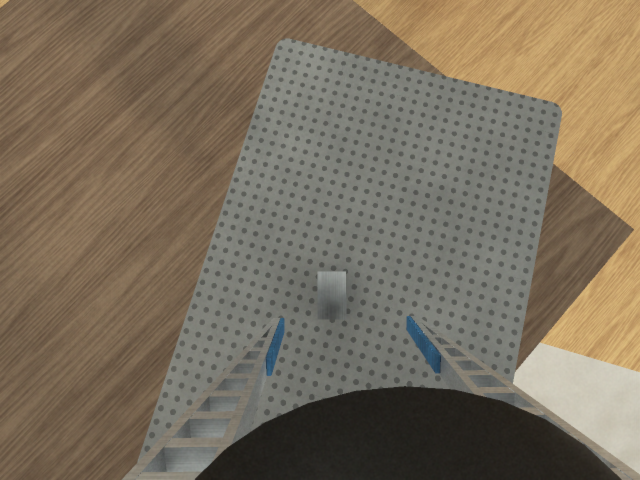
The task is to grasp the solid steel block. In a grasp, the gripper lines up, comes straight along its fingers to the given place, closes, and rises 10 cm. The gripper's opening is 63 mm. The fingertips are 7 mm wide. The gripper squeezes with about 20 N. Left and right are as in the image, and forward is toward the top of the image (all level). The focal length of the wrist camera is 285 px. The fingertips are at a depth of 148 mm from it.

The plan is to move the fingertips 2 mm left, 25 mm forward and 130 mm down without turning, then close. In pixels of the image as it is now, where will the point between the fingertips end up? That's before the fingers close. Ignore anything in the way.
(333, 276)

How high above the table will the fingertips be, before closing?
15 mm

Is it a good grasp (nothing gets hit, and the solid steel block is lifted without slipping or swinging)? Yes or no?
Yes

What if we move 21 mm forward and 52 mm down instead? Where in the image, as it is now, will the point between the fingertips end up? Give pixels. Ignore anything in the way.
(339, 281)

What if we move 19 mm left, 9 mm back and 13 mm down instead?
(310, 336)
